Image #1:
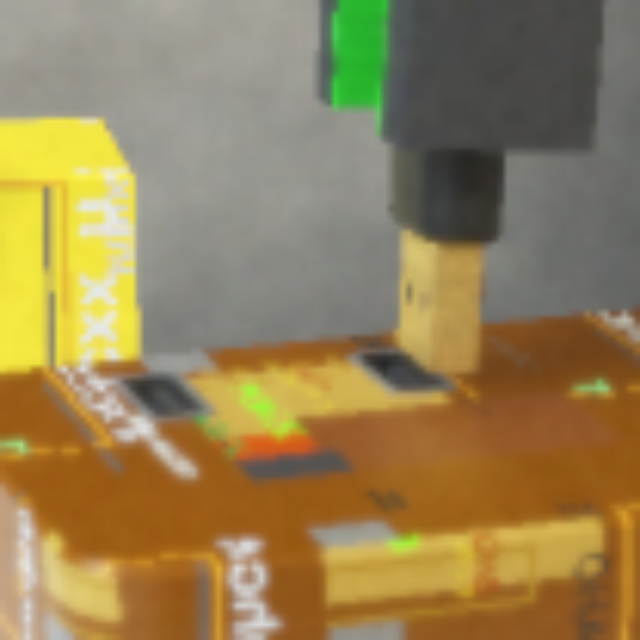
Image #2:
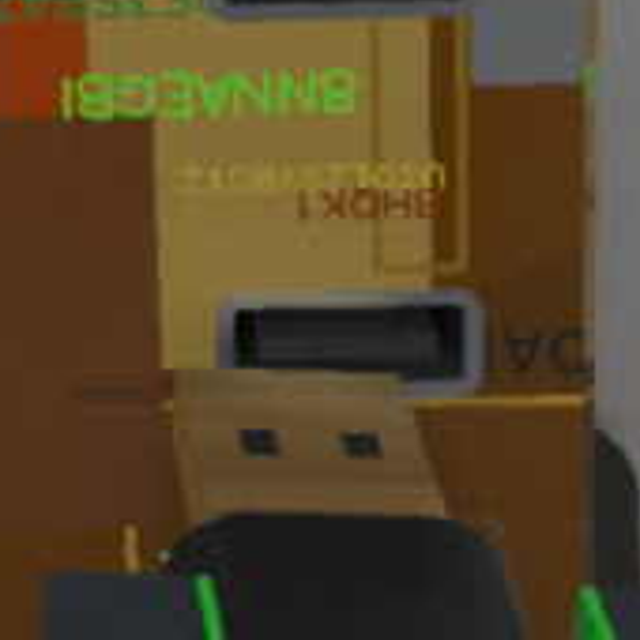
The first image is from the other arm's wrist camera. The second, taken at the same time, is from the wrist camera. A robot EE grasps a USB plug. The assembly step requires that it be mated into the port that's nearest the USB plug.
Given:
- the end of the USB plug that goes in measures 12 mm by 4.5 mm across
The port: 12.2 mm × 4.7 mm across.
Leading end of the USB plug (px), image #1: (437, 360)
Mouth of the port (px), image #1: (401, 372)
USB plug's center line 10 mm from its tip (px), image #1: (442, 251)
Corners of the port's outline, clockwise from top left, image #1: (355, 356), (403, 351), (449, 388), (400, 393)
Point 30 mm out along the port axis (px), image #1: (402, 49)
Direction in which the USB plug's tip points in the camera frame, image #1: [-0.03, 0.98, 0.20]
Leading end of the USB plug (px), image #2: (284, 401)
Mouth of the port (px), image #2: (348, 344)
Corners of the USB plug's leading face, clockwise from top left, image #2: (176, 364), (400, 370), (391, 438), (169, 432)
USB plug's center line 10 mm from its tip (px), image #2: (323, 541)
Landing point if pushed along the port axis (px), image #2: (279, 377)
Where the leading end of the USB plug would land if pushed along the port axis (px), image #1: (436, 381)
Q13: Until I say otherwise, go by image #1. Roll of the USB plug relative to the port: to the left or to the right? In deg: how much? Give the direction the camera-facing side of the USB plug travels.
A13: 5.8° left
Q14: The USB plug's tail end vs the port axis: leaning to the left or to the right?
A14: Right
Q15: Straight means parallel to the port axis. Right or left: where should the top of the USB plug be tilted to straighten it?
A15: left
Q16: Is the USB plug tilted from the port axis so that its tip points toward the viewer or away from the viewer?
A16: Toward
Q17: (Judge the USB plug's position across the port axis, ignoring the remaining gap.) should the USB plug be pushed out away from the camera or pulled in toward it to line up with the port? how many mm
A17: pushed out away from the camera, 2.8 mm
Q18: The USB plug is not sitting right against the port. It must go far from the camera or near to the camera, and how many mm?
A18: Far from the camera, by 2.8 mm.
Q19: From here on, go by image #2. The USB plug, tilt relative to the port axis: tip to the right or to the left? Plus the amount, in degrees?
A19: 2.9° left
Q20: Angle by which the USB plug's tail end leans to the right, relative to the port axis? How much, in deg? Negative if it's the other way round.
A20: +2.9
